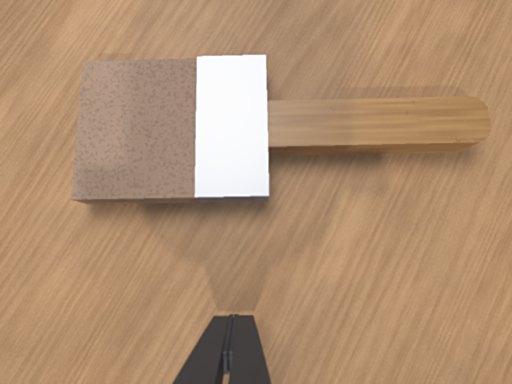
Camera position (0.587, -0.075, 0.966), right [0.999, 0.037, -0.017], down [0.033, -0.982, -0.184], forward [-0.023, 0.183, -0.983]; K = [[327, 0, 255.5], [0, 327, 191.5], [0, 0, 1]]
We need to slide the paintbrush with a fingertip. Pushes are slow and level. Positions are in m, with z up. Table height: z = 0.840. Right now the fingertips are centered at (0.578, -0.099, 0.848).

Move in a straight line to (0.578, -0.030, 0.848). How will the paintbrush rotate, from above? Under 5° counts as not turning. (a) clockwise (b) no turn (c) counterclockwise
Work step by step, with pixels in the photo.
The push goes from (234, 322) to (243, 133).
In the photo, it goes mostly up.
The center of mass is at (241, 129).
The push's line passes through the center of mass.
Pushing up, through the center of mass, slides it with almost no turn.
Answer: b
